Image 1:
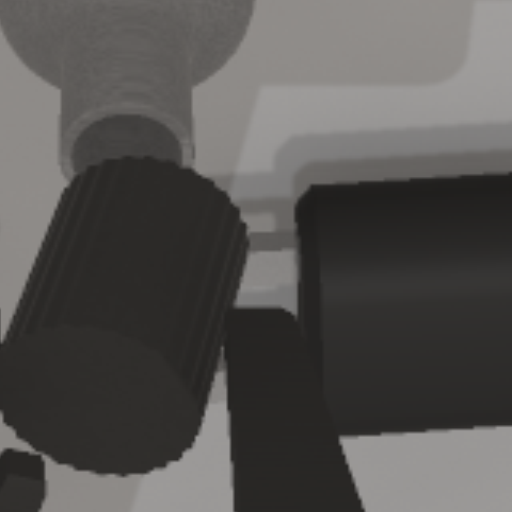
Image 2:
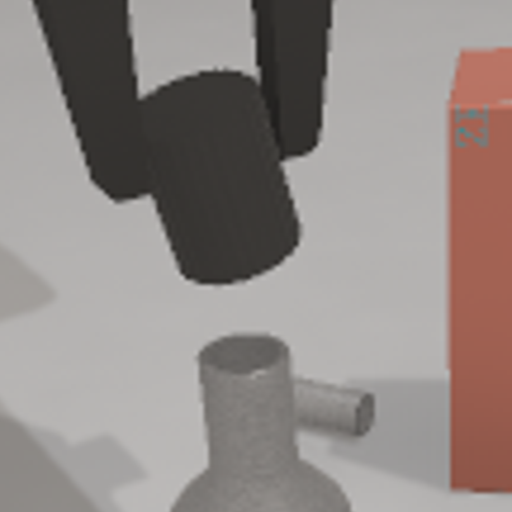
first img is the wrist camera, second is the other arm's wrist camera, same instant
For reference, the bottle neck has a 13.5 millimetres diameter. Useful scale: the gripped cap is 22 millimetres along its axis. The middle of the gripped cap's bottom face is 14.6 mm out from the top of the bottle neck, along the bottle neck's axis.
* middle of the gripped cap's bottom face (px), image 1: x=152, y=231
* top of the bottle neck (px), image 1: x=126, y=157
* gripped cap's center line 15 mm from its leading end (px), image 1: x=114, y=344
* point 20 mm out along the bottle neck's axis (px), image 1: x=128, y=294
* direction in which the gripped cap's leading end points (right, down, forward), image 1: [0.17, -0.62, 0.77]
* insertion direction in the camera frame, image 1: [-0.07, -0.62, 0.79]
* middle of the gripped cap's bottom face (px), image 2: x=239, y=247
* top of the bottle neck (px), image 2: x=243, y=353
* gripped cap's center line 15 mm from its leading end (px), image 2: x=207, y=152
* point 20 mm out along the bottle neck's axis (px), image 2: x=230, y=221
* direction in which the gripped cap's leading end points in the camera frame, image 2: [0.24, 0.69, 0.68]
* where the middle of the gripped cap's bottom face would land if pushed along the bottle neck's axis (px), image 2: x=248, y=341
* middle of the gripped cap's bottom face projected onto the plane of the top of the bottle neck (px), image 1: x=150, y=134

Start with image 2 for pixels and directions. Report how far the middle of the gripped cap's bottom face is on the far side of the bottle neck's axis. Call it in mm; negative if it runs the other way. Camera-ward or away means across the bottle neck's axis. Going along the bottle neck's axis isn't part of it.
+4

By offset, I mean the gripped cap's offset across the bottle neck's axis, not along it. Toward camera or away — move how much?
4 mm toward the camera.

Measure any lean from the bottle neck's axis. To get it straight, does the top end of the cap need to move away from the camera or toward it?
Away

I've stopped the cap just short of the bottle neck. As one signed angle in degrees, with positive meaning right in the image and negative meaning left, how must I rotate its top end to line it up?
12°

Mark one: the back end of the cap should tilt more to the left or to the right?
right
